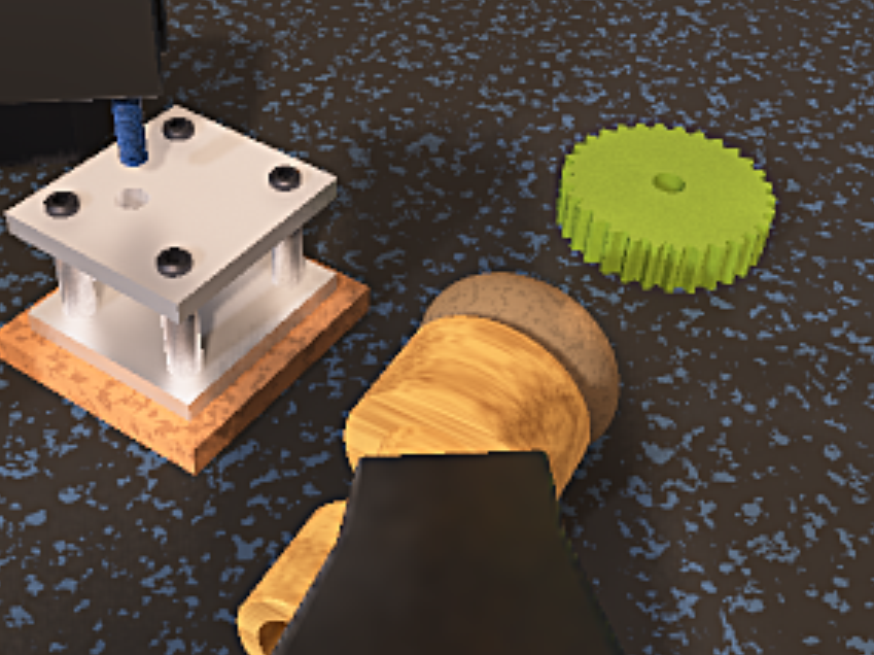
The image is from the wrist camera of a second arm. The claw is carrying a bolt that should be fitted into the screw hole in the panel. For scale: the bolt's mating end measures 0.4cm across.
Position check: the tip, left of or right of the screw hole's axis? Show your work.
Tip at [134, 159], screw hole at [131, 198]
Gap along the axis ≈ 6.3 mm
Pushed straight in, it lands at [138, 194]
Its miss has a component of 7.3 px right
Scale that way ≈ 7.17 px/mm
Offset = 7.3 / 7.17 = 1.0 mm
So: Right
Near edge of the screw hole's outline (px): [133, 208]
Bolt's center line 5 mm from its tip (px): [130, 129]
